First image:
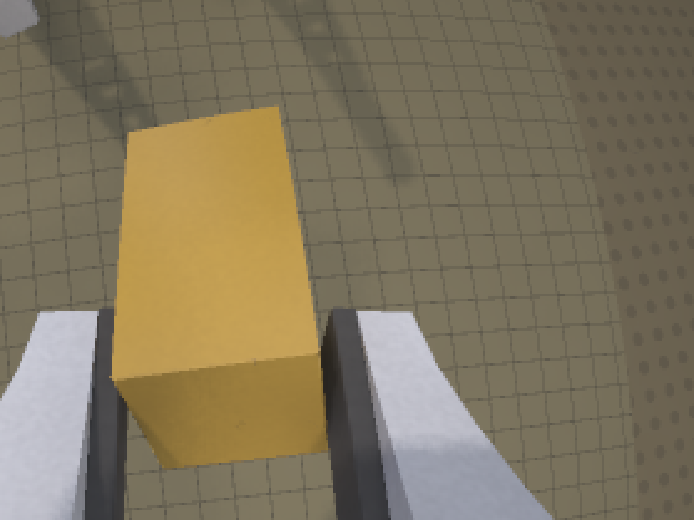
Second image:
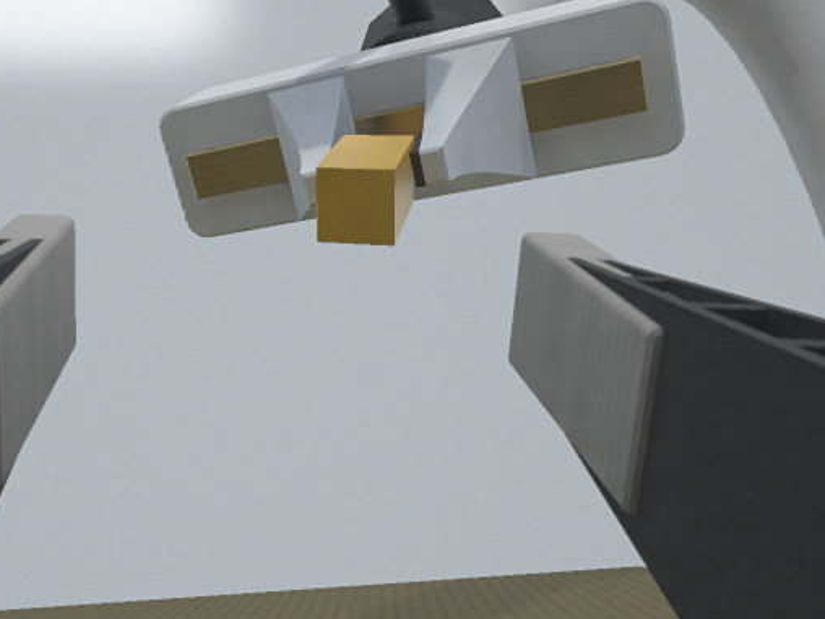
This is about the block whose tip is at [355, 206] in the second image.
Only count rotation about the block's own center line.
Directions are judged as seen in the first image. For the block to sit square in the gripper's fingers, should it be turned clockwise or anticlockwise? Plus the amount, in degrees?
13 degrees clockwise

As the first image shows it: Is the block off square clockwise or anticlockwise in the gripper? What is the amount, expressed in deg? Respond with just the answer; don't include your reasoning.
13 degrees anticlockwise

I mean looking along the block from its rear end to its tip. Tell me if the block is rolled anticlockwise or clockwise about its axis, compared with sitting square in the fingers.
Anticlockwise

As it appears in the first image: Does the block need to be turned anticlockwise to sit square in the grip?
No
